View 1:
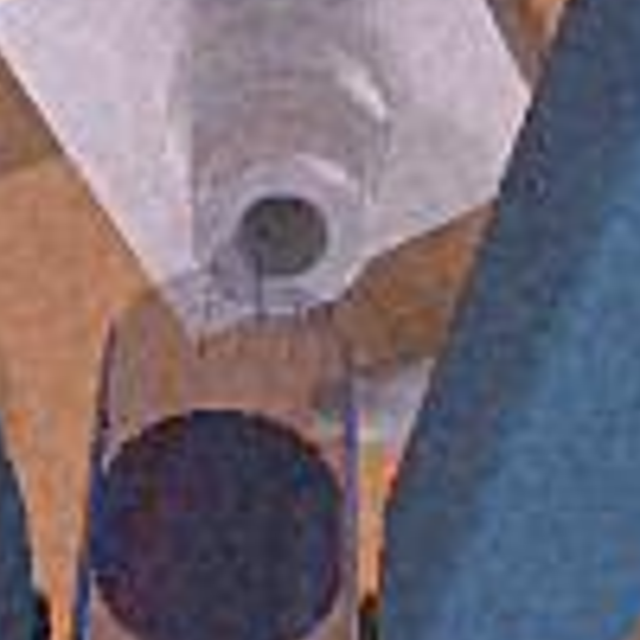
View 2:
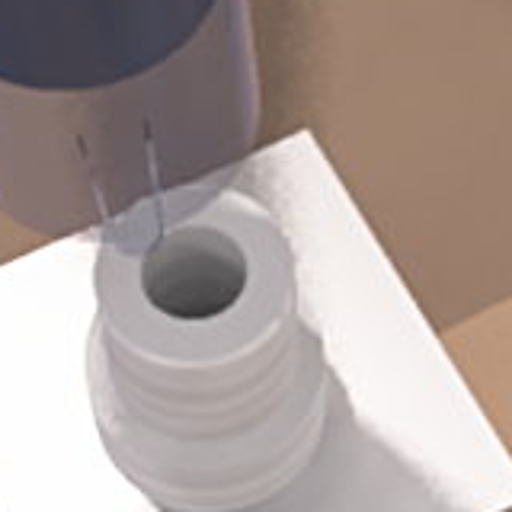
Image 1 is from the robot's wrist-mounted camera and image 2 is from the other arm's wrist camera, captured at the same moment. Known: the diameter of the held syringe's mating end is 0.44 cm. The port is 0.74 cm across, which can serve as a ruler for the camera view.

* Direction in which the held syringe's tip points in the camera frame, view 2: [0.04, 0.46, 0.89]
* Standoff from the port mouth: 4 mm
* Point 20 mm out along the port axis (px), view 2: [176, 119]
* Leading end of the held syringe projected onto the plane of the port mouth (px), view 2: [141, 261]
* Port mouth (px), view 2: [193, 272]
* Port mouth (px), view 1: [281, 237]
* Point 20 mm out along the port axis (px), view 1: [287, 394]
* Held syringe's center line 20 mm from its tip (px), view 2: [98, 70]
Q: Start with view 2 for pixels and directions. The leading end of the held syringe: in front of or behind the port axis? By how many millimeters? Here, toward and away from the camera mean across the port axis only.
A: Behind, 1 mm
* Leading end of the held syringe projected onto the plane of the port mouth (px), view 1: [234, 228]
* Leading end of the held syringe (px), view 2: [137, 234]
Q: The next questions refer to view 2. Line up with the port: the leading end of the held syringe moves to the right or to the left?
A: Right
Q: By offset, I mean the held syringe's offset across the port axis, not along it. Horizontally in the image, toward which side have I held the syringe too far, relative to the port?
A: The left.
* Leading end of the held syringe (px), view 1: [235, 257]
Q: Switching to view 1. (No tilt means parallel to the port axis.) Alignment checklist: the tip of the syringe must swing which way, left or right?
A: left
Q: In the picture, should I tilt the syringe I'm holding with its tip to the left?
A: Yes
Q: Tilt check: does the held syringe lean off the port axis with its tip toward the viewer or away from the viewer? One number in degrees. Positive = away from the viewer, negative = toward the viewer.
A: +1
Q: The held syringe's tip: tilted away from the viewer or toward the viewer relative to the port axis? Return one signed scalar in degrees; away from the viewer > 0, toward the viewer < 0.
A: +1
